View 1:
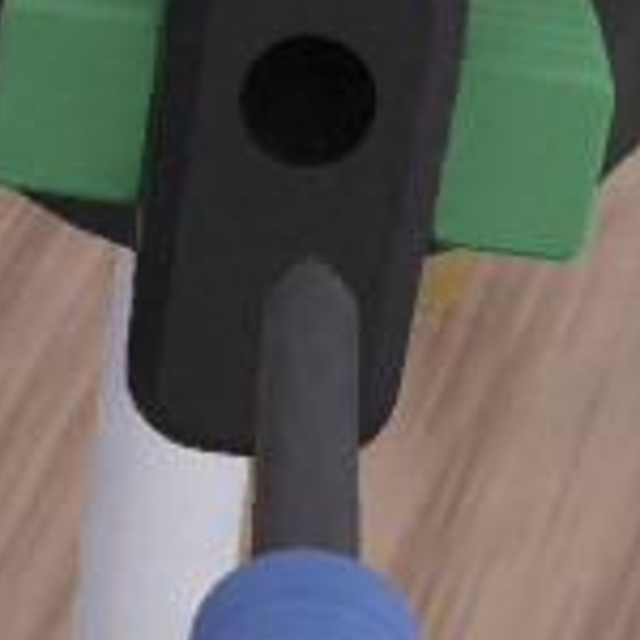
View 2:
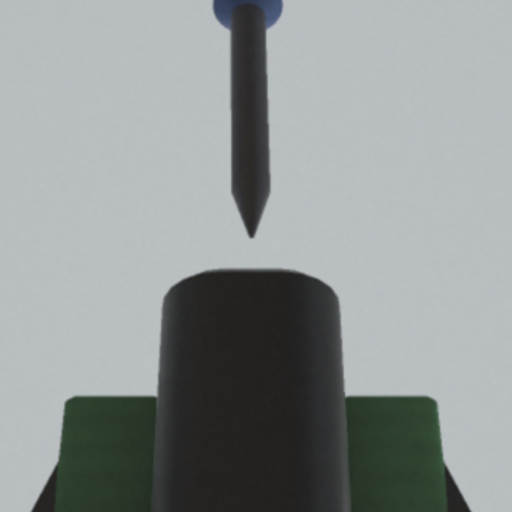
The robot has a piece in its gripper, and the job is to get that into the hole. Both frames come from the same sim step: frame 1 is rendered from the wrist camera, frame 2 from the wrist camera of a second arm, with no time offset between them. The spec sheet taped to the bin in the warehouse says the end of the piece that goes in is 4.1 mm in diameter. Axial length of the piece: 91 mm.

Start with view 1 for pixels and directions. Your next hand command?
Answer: It's lined up and straight, so guide it straight in.

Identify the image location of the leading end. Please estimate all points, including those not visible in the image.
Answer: [311, 259]

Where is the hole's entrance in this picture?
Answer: [308, 101]

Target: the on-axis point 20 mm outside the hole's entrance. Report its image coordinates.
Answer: [310, 258]

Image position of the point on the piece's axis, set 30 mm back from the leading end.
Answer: [304, 581]

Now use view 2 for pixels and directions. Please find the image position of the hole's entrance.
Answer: [250, 397]

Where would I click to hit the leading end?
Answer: [251, 236]

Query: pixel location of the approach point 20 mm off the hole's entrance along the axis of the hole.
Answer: [250, 233]

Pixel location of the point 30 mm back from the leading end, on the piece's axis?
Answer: [248, 36]

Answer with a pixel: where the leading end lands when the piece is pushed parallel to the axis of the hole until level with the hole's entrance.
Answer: [251, 395]

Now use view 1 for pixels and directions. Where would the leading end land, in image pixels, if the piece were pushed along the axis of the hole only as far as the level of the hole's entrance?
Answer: [308, 108]

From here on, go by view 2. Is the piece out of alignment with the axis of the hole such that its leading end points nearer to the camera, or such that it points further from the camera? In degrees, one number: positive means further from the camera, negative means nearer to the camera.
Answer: +1.1
